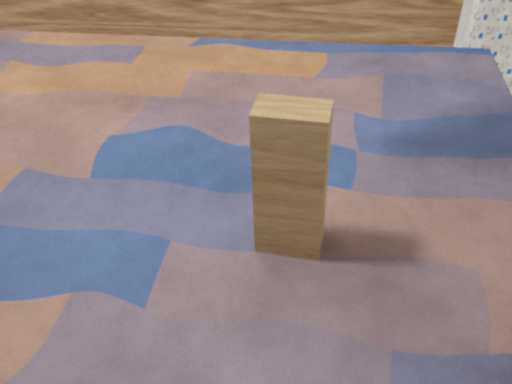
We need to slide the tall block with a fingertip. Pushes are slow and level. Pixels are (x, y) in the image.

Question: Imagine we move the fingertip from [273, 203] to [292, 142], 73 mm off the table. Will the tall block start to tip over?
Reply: Yes
